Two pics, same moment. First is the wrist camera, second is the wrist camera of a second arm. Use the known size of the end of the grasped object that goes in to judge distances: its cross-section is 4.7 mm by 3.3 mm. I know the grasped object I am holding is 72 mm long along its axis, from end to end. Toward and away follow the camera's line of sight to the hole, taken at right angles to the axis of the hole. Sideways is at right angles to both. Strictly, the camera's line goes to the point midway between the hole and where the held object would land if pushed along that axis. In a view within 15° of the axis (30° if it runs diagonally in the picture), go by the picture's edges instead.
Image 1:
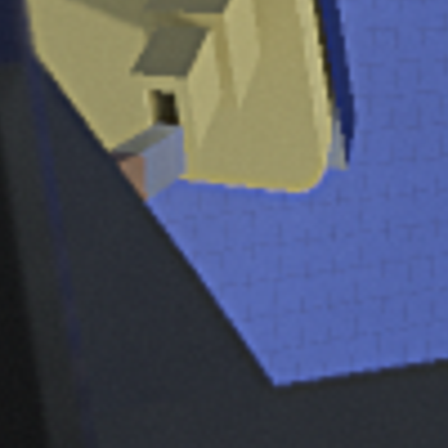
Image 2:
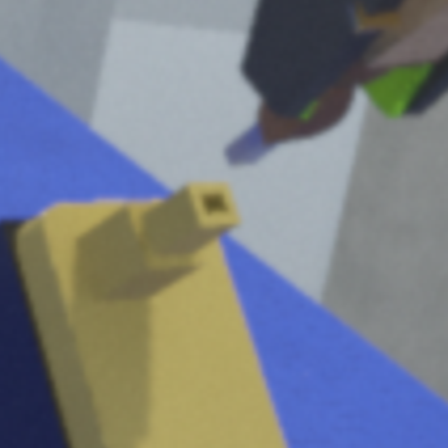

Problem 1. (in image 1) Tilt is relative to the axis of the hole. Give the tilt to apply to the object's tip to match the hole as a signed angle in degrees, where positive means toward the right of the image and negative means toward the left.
-13°

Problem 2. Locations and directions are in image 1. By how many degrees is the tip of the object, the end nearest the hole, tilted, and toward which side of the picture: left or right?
13° to the right

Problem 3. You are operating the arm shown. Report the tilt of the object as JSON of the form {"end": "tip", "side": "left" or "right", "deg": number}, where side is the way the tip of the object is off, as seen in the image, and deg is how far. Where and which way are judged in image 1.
{"end": "tip", "side": "right", "deg": 13}

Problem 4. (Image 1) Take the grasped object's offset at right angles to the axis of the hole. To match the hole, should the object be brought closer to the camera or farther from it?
Farther

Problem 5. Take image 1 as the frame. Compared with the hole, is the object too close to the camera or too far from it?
Too close

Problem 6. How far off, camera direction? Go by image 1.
3 mm too close to the camera.

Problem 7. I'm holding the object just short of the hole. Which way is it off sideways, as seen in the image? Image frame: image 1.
Right.

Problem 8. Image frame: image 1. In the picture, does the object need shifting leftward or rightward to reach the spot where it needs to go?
It needs shifting leftward.

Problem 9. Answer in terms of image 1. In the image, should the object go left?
Yes

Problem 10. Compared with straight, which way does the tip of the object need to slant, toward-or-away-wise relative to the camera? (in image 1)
Toward the camera

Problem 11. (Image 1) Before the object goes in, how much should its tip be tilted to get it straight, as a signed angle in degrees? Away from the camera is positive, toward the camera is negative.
-13°

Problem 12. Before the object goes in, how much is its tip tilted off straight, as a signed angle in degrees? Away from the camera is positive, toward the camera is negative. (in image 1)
+13°
